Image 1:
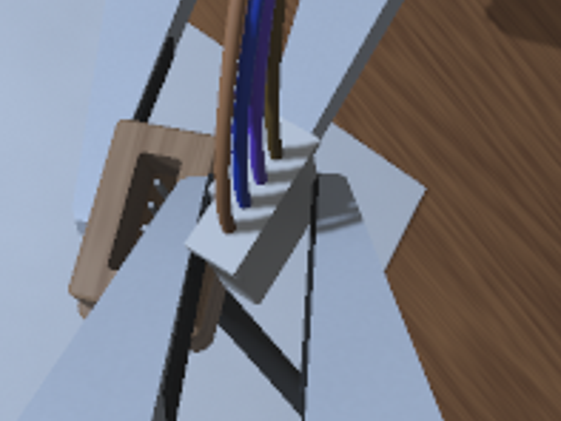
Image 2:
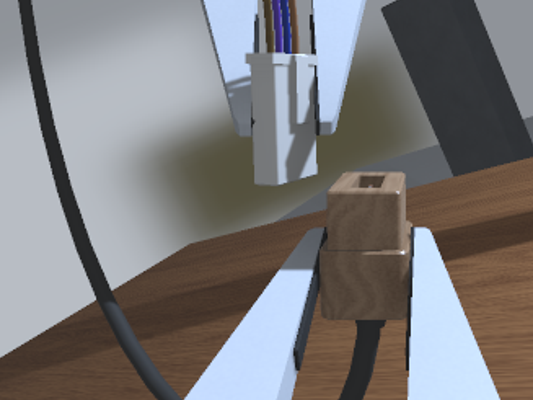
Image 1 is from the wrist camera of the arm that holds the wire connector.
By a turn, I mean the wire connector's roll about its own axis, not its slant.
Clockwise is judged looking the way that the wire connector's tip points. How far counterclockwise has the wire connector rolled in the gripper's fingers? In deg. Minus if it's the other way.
-32
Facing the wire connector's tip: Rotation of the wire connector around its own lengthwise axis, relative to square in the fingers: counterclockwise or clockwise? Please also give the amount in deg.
counterclockwise, 32 degrees
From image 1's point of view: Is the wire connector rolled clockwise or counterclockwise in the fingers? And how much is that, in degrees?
clockwise, 32 degrees
